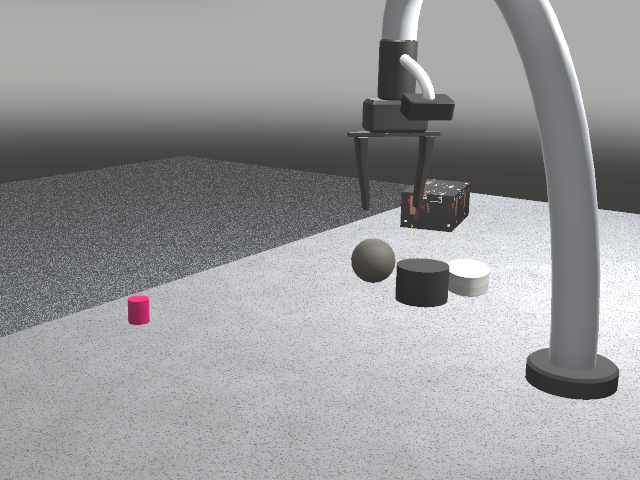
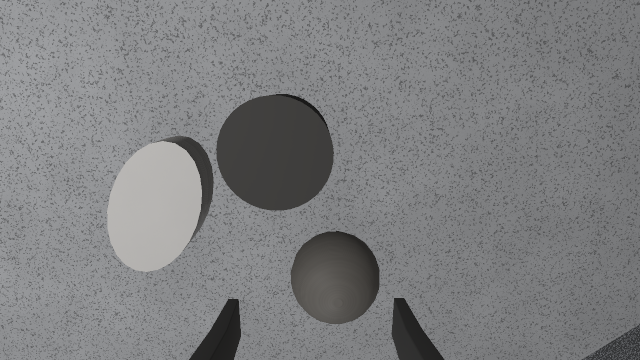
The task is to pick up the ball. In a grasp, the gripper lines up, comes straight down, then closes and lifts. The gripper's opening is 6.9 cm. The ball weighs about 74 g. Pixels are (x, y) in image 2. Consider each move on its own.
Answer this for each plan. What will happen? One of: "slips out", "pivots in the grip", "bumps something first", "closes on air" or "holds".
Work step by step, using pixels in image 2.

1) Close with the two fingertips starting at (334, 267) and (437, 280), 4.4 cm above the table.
Way in: a finger hits the ball at (333, 295).
Answer: bumps something first

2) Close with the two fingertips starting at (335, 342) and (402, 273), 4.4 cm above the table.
Way in: clear.
The fingers overlap it by 1.2 cm from their tips.
They meet a corner or a slope.
That's too steep for friction to hold.
Answer: slips out
